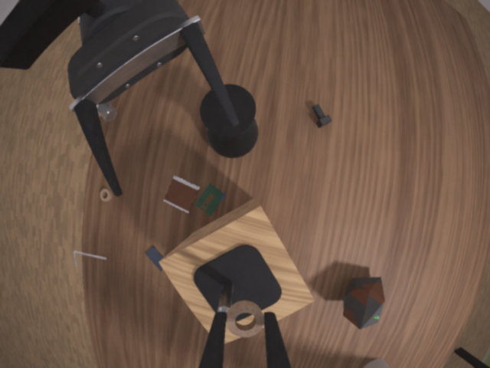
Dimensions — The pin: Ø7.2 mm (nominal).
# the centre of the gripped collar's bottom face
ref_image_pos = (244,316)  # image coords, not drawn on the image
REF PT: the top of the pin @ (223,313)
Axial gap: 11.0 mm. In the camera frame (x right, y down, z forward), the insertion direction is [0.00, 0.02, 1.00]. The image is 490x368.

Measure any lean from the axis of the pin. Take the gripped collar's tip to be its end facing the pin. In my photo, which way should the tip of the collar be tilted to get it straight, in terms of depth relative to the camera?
Toward the camera
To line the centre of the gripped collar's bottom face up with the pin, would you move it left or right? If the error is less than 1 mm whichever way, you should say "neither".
Left
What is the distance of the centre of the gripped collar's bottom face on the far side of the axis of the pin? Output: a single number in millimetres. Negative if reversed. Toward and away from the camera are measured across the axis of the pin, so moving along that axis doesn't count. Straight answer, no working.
-6.2
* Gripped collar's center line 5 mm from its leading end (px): (245,320)
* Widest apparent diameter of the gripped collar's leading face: 36 px
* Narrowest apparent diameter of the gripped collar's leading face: 31 px
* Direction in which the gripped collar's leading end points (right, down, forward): [-0.09, 0.20, 0.98]
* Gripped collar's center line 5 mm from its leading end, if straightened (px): (244,322)
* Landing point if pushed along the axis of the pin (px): (244,305)
